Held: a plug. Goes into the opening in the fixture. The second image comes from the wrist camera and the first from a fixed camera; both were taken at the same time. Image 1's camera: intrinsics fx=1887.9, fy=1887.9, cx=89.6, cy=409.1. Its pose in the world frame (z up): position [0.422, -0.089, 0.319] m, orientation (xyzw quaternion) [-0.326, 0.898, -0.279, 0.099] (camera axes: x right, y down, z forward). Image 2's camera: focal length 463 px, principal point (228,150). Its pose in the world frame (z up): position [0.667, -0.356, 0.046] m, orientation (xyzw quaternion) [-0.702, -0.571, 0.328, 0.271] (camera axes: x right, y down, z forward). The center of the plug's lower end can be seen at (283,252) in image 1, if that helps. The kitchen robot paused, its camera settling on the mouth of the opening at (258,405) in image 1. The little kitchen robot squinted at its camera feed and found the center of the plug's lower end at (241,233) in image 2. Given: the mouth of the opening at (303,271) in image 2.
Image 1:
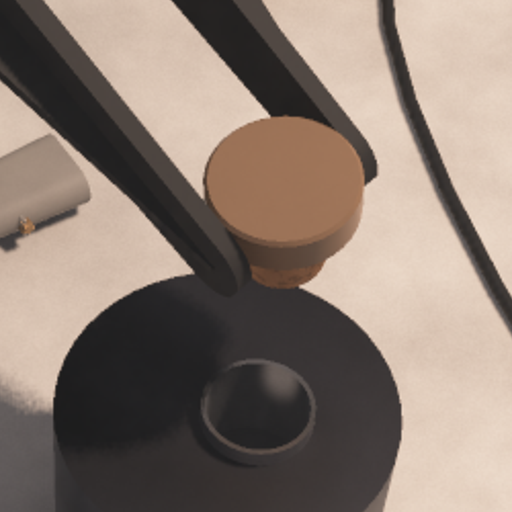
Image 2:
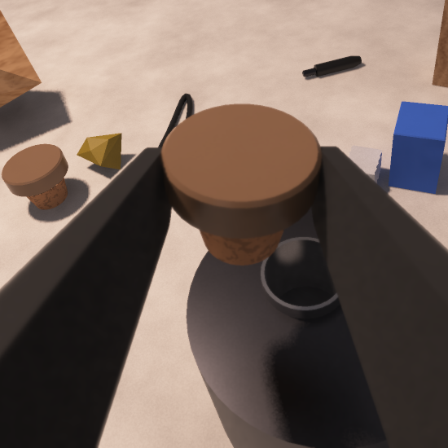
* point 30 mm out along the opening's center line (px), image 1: (267,338)
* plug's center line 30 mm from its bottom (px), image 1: (283,183)
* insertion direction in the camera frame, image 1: [0.00, 0.56, 0.83]
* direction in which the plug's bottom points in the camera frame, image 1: [0.09, 0.48, 0.87]
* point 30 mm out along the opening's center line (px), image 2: (298,215)
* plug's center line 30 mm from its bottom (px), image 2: (240,153)
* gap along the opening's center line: 39.0 mm
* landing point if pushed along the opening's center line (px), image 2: (256,306)
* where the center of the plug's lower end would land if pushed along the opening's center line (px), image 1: (270,342)

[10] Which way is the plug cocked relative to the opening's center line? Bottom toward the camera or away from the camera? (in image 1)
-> away

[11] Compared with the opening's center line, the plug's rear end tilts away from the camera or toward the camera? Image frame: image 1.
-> toward

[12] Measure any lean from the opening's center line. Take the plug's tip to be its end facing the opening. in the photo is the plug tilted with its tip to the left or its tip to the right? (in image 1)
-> right

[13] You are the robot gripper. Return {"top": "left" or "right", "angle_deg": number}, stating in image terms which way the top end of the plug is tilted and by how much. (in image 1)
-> {"top": "left", "angle_deg": 4}

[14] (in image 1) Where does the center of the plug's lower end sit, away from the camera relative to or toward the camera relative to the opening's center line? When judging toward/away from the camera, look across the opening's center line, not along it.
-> away
